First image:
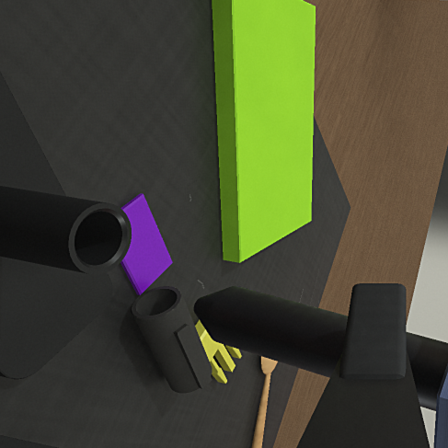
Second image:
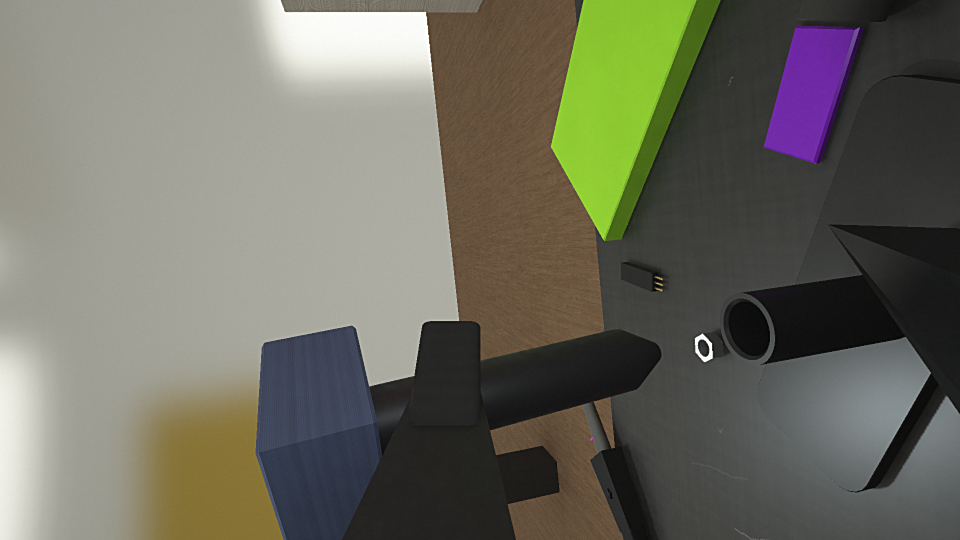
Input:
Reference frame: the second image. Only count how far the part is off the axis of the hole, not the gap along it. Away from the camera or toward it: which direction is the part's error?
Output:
Toward the camera.

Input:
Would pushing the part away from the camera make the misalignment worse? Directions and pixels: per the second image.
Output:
No

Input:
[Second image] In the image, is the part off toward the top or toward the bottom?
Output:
Bottom

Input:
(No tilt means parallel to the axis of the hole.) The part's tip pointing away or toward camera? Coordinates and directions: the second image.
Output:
away

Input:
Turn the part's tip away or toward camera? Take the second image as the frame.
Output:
toward

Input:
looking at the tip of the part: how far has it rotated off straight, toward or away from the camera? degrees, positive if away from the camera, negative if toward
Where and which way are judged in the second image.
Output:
+4°

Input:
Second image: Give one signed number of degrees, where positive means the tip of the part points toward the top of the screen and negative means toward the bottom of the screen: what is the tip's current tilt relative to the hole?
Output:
4
